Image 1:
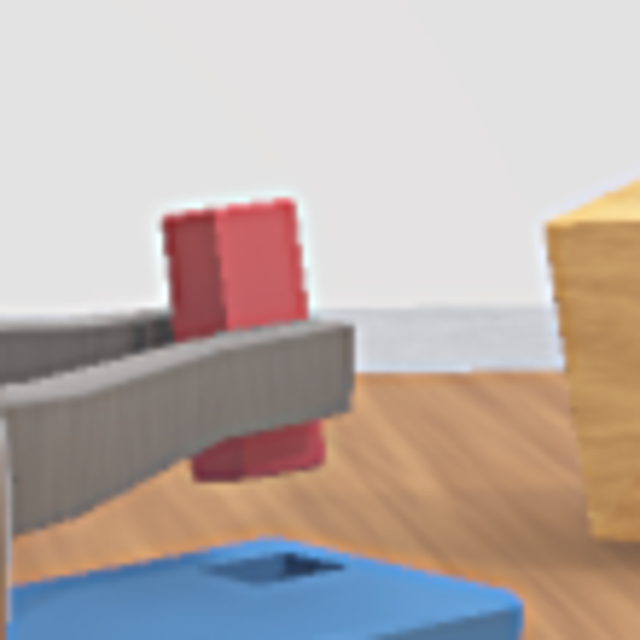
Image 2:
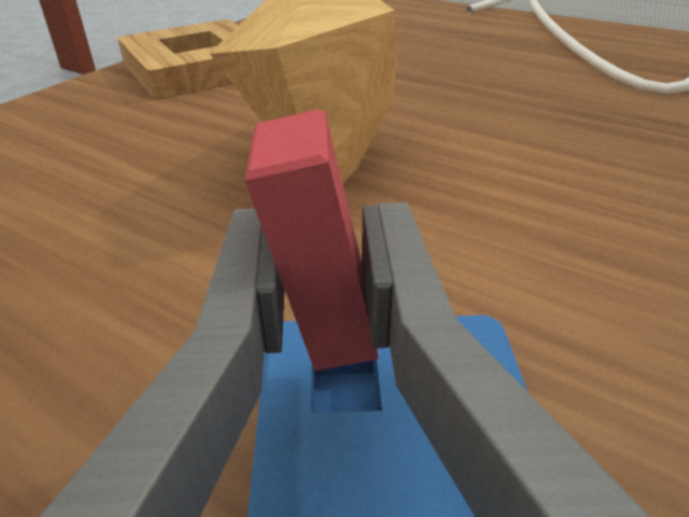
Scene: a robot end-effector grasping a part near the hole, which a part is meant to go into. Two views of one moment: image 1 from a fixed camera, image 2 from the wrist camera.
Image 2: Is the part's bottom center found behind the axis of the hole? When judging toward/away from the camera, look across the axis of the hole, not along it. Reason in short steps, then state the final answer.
Image 2: bottom at [344, 333], hole at [344, 373]
Image 1: bottom at [259, 476], hole at [272, 568]
Let g be the gap along the axis, d the offset away from image 2's camera, and s the offset to the right in image 2
s ≈ 0.1 mm
In image 2 it looks 6.4 mm out along the axis: 0.65 g + 0.76 d = 6.4
In image 1 it looks 12.1 mm out along the axis: 0.98 g + 0.15 d - 0.16 s = 12.1
Solving: g = 12.7 mm, d = -2.5 mm
Final answer: No

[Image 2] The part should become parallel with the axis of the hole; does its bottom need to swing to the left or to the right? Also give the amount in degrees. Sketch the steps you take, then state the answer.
Bottom at [344, 333]
30 mm back along its center line: [297, 176]
If it were straight, that would be at [342, 171]
The difference has a component of 44.7 px to the left
At about 7.58 px/mm, that's 44.7 / 7.58 = 5.9 mm
Its tail end leans asin(5.9 / 30) = 11° that way, so its bottom points to the right
Final answer: 11° left

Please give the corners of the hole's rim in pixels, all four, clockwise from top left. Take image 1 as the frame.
[192, 569], [285, 551], [351, 567], [258, 585]

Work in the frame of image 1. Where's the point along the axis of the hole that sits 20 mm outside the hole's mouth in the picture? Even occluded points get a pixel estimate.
[275, 419]

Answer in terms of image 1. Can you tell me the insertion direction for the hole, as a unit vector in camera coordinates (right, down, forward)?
[0.02, 0.97, 0.22]

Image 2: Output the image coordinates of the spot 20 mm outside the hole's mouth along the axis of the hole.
[343, 289]

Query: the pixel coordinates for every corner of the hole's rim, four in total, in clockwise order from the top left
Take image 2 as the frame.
[311, 340], [374, 338], [382, 410], [310, 413]

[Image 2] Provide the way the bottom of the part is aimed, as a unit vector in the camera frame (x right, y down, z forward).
[0.21, 0.77, 0.60]

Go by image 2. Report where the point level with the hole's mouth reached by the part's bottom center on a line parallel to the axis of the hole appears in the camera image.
[345, 384]

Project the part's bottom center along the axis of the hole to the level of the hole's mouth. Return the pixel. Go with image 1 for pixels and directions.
[258, 571]
